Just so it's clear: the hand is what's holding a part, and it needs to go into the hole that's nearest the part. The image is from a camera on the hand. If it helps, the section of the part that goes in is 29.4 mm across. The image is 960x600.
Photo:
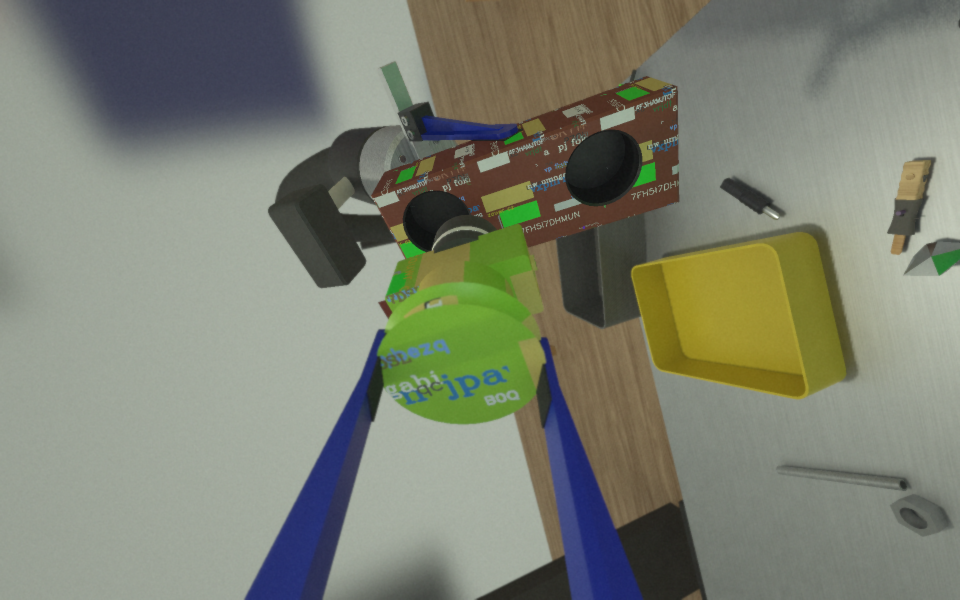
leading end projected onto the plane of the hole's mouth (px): (468, 225)
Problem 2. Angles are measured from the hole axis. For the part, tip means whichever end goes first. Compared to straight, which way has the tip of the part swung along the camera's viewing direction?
Away from the camera
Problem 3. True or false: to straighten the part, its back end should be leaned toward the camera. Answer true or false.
false
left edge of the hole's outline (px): (404, 220)
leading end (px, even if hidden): (468, 245)
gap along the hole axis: 20 mm
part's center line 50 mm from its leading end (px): (464, 317)
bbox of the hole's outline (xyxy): [404, 192, 470, 253]
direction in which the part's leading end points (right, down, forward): [0.00, -0.58, 0.81]
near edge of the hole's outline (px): (440, 192)
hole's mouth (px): (437, 224)
